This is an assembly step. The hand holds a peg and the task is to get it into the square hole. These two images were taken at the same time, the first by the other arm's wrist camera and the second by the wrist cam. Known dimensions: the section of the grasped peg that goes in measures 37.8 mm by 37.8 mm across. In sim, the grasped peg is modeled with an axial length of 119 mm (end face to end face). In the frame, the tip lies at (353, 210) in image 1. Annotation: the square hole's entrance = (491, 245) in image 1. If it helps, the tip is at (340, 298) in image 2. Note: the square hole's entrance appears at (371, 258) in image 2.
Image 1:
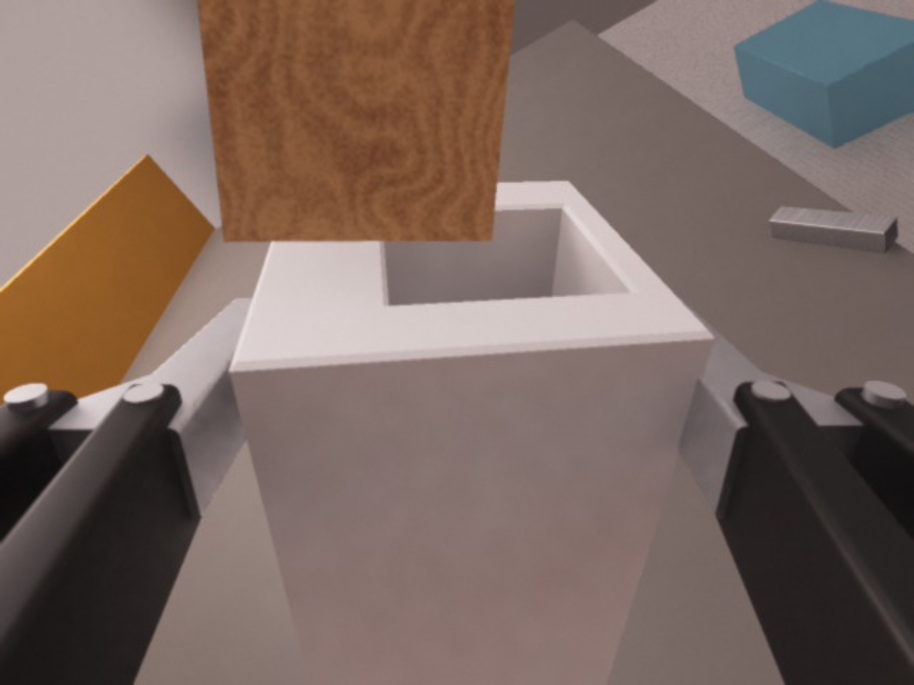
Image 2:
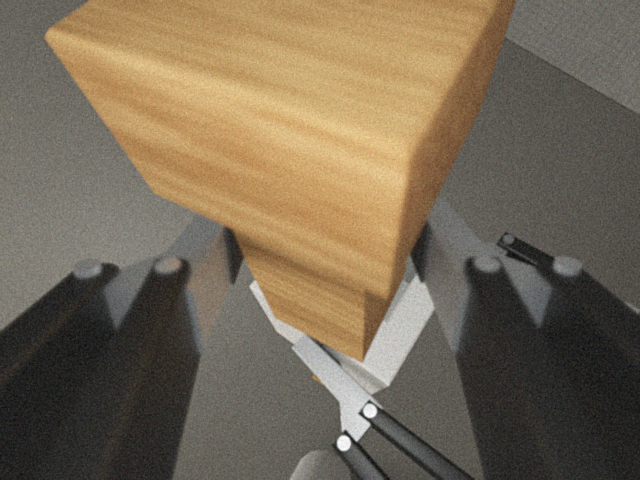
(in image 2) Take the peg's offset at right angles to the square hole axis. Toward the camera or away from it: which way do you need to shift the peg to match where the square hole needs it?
Away

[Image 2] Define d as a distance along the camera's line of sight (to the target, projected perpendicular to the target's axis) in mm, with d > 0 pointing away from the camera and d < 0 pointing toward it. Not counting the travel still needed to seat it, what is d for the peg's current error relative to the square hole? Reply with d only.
-22.4

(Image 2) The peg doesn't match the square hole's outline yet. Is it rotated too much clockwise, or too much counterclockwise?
It's rotated too much counterclockwise.
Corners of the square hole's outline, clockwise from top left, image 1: (381, 210), (562, 204), (633, 290), (388, 303)

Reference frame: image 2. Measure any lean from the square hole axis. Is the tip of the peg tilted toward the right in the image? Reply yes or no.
yes
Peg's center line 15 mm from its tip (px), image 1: (352, 116)

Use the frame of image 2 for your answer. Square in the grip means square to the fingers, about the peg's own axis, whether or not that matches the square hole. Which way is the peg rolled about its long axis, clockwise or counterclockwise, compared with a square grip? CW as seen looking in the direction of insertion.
Clockwise
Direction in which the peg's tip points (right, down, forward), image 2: [0.07, 0.53, 0.85]
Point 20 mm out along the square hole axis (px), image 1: (497, 132)

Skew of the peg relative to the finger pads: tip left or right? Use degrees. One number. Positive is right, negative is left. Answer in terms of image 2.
4
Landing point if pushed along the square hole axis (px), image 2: (339, 302)
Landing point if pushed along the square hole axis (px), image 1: (357, 249)
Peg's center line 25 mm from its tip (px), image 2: (337, 269)

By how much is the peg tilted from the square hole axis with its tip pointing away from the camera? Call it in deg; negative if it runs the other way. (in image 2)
-7

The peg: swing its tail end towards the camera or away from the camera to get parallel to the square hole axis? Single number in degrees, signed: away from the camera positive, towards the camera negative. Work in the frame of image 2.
-7
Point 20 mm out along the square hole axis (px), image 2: (377, 239)

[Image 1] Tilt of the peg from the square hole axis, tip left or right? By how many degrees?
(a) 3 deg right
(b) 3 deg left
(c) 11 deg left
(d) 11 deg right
b

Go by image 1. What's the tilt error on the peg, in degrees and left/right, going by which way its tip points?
3° left
